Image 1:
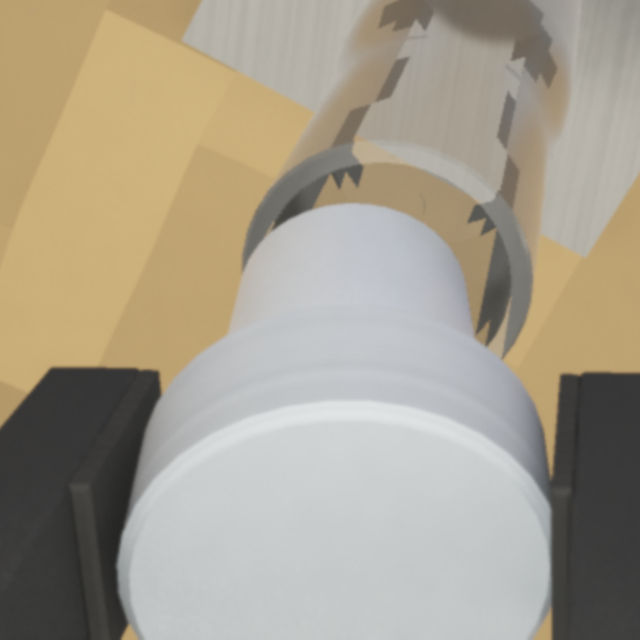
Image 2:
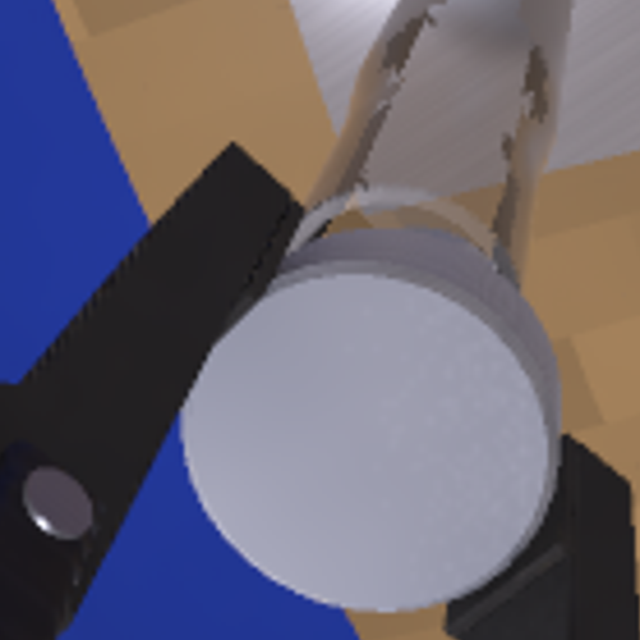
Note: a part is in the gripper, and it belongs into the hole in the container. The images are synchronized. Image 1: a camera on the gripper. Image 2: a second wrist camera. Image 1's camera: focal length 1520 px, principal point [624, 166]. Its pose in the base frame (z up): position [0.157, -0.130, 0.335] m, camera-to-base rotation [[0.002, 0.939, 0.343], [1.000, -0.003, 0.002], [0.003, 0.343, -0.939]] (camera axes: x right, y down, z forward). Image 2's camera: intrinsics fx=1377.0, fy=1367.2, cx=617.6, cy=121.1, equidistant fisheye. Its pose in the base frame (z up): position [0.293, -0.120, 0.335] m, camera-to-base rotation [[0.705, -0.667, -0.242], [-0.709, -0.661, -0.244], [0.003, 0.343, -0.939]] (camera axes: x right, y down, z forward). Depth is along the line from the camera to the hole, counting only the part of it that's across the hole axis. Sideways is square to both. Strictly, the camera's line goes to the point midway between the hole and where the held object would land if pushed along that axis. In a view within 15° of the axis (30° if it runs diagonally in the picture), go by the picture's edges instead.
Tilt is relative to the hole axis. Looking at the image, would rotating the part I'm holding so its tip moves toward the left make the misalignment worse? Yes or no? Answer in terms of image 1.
Yes
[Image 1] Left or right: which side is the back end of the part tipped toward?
Right
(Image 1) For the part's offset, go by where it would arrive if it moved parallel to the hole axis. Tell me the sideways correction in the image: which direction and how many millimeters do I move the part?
Right, 2 mm
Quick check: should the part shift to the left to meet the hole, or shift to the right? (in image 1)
It should shift to the right.
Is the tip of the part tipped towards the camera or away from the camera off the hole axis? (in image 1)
towards
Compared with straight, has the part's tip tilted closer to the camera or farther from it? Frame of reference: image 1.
Closer to the camera.
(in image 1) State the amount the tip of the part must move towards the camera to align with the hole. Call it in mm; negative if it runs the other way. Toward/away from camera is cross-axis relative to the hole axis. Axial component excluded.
2
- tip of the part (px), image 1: [354, 300]
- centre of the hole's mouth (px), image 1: [387, 278]
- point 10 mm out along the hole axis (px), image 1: [372, 321]
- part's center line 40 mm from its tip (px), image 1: [344, 584]
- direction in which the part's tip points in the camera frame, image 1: [-0.13, -0.48, 0.87]
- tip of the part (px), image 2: [418, 320]
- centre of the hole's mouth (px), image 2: [395, 301]
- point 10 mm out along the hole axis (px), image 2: [382, 342]
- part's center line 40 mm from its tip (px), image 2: [364, 448]
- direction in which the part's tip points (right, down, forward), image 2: [-0.02, -0.15, 0.99]
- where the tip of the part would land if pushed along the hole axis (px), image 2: [421, 310]
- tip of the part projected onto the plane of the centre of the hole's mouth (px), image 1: [358, 290]
